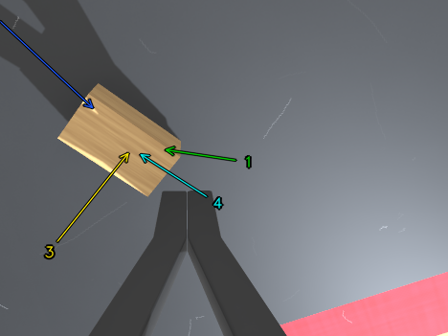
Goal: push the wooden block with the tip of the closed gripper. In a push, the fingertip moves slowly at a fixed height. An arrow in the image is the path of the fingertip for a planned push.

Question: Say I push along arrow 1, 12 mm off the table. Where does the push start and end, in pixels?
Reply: From (235, 160) to (166, 149)

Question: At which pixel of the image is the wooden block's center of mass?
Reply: (122, 139)

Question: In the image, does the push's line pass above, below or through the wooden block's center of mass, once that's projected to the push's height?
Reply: Through it

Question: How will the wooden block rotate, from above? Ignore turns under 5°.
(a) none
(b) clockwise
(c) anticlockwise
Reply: a
